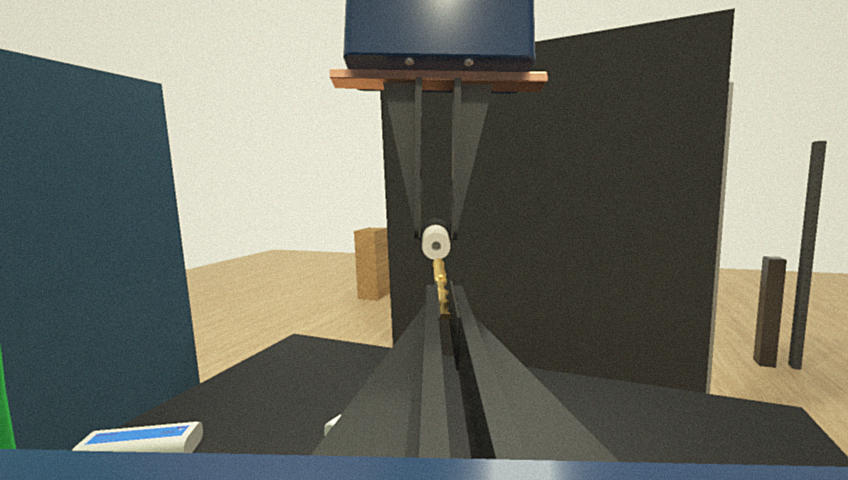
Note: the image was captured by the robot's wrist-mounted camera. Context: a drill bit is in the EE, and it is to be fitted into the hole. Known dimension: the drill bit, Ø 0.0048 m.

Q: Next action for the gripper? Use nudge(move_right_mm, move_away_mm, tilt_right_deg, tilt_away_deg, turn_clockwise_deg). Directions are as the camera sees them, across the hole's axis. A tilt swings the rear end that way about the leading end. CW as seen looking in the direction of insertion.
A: nudge(-0.3, -1.7, 0, 5, 0)

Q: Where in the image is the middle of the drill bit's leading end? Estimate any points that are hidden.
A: (438,262)

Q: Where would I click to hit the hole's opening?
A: (436,246)

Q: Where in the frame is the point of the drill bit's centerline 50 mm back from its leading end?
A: (442,294)

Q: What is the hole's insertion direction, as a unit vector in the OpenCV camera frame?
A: [0.01, -0.25, 0.97]

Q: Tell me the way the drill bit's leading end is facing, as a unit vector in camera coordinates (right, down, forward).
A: [0.01, -0.17, 0.99]

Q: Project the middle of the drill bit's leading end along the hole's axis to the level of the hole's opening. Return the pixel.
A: (437,249)

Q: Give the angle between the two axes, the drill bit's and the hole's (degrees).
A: 5°
